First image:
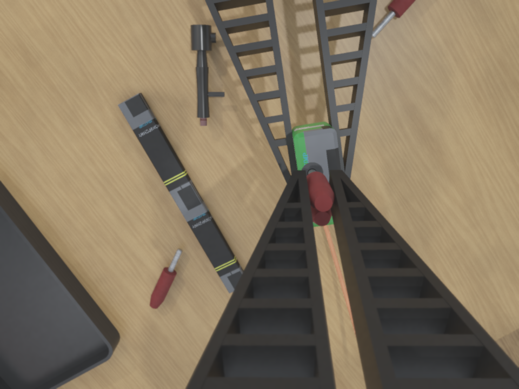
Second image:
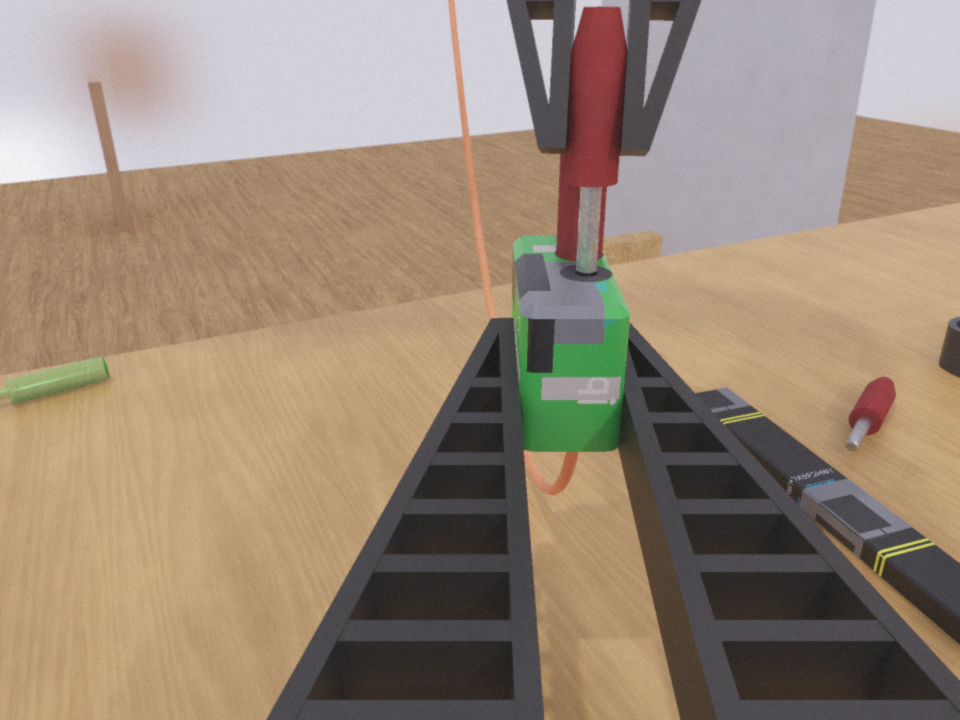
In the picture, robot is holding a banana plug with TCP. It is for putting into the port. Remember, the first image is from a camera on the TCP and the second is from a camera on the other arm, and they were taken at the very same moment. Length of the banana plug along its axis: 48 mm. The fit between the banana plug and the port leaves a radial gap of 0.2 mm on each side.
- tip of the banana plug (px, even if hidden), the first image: (312, 173)
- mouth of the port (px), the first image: (312, 173)
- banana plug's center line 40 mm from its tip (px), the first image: (321, 197)
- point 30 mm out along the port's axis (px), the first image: (318, 190)
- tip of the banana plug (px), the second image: (586, 272)
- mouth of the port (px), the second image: (585, 273)
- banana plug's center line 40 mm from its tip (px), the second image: (598, 56)
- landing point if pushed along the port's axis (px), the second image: (585, 273)
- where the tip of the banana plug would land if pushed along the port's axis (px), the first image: (312, 173)
